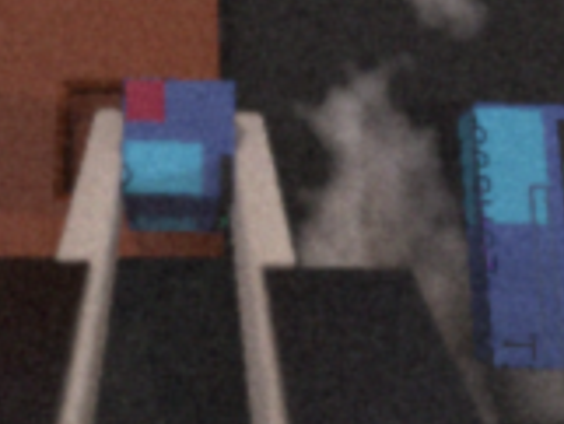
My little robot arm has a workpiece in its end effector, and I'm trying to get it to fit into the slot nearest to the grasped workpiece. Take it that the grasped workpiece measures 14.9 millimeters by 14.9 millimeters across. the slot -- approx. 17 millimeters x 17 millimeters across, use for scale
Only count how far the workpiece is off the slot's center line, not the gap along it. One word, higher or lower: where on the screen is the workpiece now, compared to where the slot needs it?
lower
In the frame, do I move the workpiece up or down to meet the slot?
up
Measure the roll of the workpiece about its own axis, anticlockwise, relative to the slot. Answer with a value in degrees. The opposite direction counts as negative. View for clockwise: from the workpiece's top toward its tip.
-1
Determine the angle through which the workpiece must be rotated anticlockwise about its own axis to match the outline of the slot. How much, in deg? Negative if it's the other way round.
1
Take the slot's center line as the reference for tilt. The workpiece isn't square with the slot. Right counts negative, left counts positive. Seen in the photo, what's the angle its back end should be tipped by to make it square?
3°
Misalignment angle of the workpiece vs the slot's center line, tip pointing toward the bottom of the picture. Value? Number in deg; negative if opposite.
4
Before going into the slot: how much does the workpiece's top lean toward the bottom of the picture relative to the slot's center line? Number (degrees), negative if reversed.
-4
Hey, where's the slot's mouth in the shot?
(113, 138)
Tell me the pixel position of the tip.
(177, 182)
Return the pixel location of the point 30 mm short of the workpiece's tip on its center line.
(178, 148)
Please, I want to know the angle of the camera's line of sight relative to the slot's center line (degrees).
9 degrees
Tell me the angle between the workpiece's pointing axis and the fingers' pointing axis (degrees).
28 degrees
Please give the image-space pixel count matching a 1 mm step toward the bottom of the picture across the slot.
6.3
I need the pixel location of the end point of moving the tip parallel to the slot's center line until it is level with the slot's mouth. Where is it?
(178, 183)
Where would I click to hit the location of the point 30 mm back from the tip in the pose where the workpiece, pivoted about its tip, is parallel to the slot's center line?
(167, 164)
